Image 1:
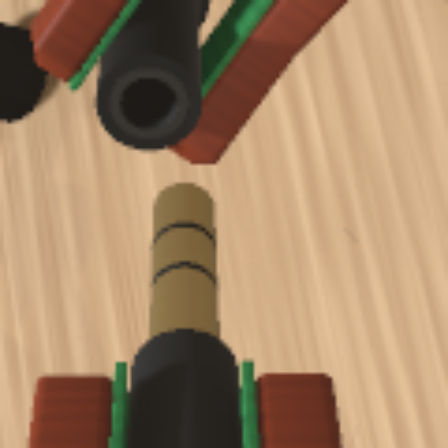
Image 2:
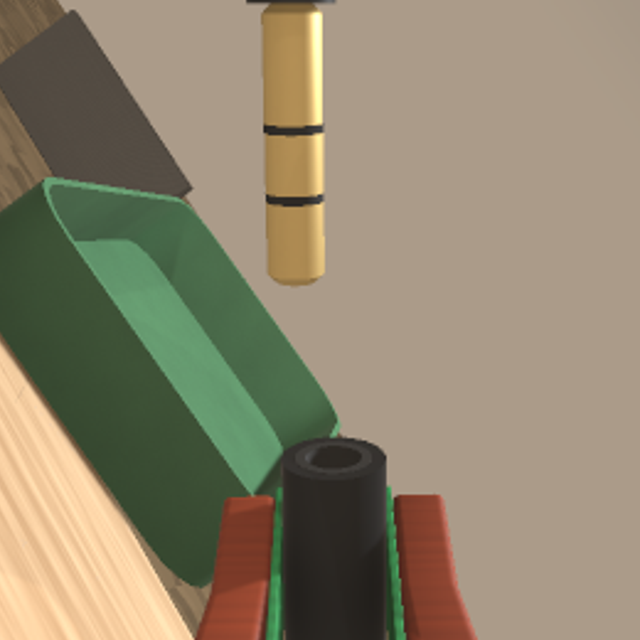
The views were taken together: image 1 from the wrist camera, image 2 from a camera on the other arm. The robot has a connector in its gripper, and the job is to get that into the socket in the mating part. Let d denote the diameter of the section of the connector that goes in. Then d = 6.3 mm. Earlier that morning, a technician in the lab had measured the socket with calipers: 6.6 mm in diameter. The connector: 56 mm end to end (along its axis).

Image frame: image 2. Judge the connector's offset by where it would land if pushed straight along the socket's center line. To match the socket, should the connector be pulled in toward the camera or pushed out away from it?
Pushed out
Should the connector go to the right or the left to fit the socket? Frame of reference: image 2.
It should go to the right.
